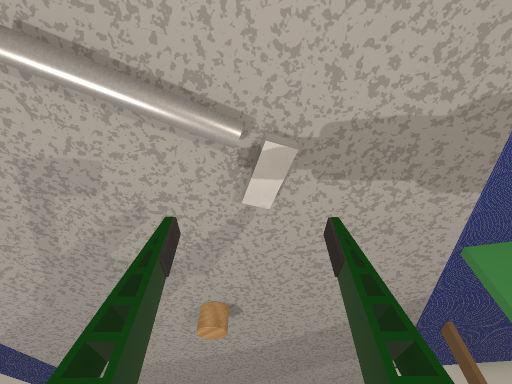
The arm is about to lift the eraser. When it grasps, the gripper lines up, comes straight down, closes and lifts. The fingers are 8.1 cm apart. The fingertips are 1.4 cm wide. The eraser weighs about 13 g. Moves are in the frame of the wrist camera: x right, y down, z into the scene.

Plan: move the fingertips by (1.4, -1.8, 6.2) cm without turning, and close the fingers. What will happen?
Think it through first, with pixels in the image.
Open fingertips: (220, 192) and (321, 192)
Their height above the table: 0.4 cm
Way in: clear.
The fingers overlap it by 0.8 cm from their tips.
Width at the pads: 2.3 cm
Once gripped, the pads press on it head-on.
Weight: about 13 g
Center of mass: (267, 173), 2.1 cm horizontally from the middle of where it's gripped
The pads can hold that.
Answer: It's held firmly, and lifts cleanly.
